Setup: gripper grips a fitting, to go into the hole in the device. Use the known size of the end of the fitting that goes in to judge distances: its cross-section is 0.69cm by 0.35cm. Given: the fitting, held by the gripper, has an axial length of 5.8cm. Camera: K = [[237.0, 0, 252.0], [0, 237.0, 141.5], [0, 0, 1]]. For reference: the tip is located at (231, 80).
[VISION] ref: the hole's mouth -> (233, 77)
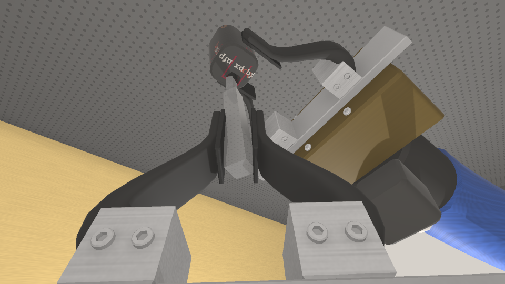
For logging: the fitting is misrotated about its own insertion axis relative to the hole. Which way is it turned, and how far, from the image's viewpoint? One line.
clockwise 26 degrees

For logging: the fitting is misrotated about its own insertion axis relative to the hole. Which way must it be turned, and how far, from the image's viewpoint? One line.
counterclockwise 26 degrees

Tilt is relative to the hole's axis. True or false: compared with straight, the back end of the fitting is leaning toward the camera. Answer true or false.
false

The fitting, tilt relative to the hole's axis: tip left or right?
Right

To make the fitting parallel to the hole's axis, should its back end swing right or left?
Right

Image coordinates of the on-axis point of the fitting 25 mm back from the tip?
(234, 111)

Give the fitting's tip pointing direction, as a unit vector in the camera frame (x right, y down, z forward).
[-0.12, -0.73, 0.67]

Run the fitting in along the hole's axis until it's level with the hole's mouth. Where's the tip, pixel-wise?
(231, 78)

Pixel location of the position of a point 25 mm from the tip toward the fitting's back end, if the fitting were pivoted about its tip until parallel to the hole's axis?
(236, 107)

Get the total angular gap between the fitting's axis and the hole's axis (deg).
5

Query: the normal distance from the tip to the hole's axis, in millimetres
1.5
